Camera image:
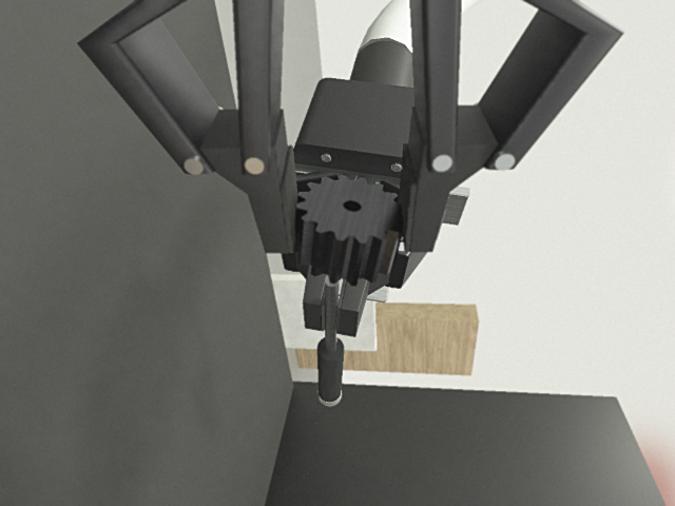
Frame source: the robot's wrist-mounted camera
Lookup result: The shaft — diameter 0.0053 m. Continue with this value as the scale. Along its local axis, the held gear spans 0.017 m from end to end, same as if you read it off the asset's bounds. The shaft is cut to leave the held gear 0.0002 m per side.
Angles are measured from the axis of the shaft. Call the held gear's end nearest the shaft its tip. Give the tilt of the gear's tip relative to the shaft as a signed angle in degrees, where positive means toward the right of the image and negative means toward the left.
-6°
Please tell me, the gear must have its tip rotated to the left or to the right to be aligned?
To the right.
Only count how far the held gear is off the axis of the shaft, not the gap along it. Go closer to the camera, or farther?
Farther.
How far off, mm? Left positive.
-4 mm
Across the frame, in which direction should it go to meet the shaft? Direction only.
left
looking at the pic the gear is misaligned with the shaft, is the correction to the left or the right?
to the left
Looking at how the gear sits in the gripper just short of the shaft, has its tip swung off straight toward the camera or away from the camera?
Its tip has swung 11° toward the camera.
